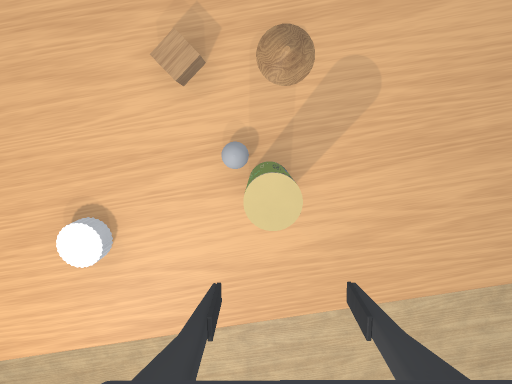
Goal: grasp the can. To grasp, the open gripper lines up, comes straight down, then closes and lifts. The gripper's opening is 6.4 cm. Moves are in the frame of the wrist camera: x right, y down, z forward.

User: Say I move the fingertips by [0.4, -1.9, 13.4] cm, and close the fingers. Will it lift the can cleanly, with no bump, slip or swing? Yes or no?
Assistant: No

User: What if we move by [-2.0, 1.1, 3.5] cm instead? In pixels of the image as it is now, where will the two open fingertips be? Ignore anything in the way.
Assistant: [196, 292] and [299, 291]
